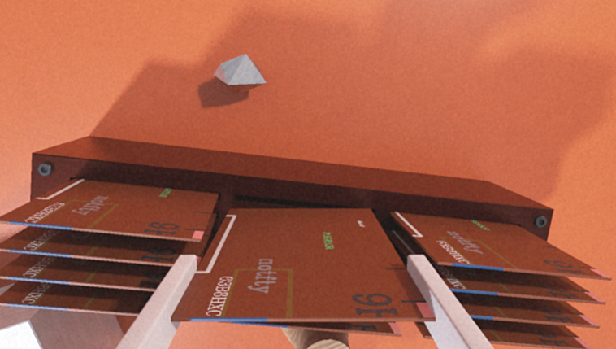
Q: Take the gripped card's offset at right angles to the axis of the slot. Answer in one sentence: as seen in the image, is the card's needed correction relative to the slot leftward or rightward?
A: Its needed correction is rightward.
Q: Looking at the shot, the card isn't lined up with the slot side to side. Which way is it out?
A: Left
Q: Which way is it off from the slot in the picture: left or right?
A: Left
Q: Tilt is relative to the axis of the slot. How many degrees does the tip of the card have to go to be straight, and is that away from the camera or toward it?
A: 2°, toward the camera
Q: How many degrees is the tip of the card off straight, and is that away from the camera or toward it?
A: 2°, away from the camera
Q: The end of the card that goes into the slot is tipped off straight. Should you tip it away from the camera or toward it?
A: toward
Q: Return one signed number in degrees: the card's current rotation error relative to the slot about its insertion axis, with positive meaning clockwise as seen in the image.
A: -7
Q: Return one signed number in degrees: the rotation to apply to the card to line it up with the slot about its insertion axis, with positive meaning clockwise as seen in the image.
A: 7
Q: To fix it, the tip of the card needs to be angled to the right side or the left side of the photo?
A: It needs to be angled to the left side.
